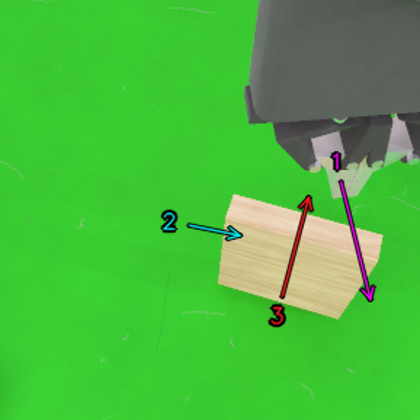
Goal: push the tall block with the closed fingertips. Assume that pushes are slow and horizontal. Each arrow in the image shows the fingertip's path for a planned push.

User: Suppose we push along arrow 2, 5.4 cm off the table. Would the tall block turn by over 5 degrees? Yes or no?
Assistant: No
